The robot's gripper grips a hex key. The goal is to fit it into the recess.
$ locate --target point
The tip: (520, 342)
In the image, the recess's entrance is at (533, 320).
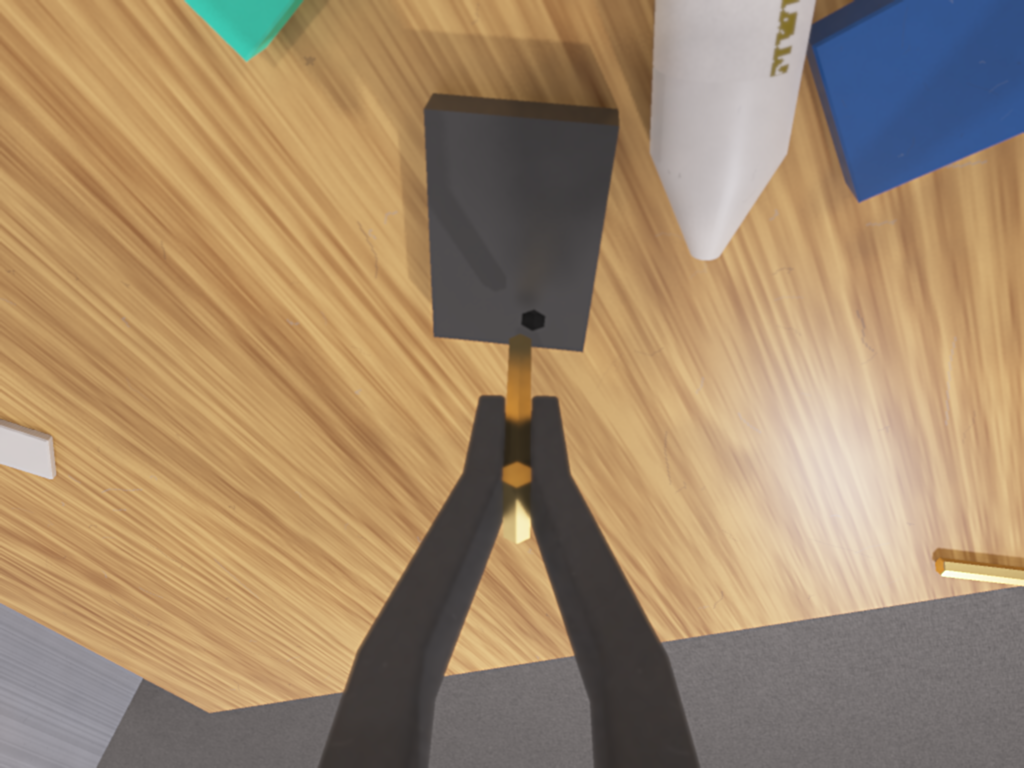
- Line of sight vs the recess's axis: 37°
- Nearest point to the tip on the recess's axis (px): (530, 342)
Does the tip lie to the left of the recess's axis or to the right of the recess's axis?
Left
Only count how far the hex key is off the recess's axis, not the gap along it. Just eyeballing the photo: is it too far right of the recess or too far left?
It's too far left.
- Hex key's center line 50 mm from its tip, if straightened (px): (499, 486)
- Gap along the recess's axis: 10.3 mm
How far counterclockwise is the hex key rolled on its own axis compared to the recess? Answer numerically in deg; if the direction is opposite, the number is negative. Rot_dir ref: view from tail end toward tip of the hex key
3
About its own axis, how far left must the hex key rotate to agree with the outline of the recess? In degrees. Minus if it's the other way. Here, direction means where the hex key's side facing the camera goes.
-3
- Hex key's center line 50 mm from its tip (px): (516, 487)
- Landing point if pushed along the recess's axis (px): (523, 320)
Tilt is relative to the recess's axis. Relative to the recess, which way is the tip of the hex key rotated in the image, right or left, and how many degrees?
Left, 4 degrees
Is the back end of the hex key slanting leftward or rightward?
It slants rightward.
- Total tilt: 4°
